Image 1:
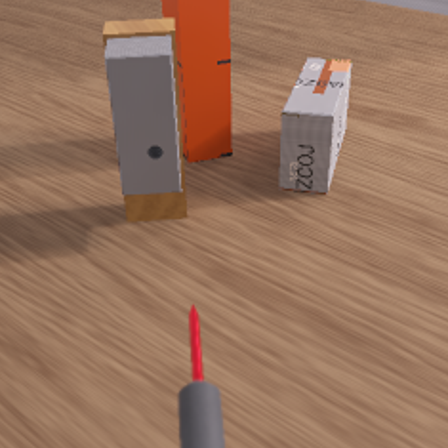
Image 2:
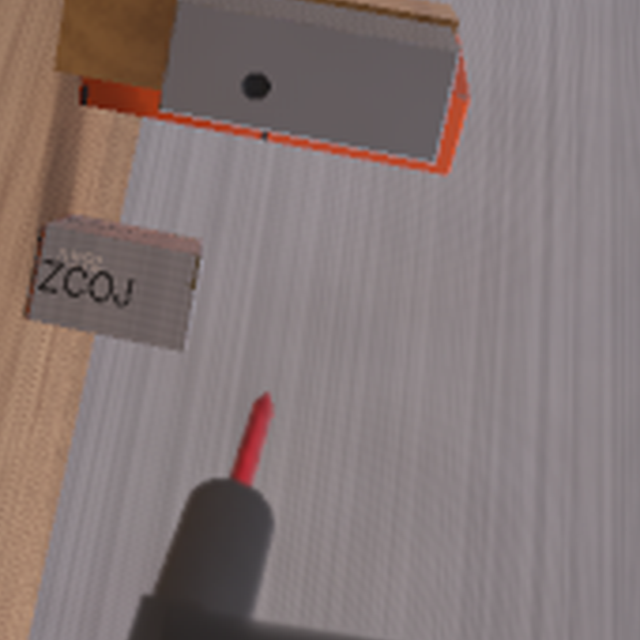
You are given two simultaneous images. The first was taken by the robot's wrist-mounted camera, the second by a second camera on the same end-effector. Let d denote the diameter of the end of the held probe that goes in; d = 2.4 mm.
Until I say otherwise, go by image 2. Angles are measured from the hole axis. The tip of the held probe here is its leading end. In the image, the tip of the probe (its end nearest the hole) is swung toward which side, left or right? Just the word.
right
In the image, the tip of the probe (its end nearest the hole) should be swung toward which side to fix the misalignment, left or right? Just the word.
left
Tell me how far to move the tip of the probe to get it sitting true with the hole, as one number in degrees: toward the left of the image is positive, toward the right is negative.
7°
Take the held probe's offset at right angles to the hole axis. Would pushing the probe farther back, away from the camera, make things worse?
Yes
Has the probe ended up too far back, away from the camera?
Yes
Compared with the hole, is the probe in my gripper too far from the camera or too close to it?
It's too far from the camera.
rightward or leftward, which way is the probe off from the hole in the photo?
rightward
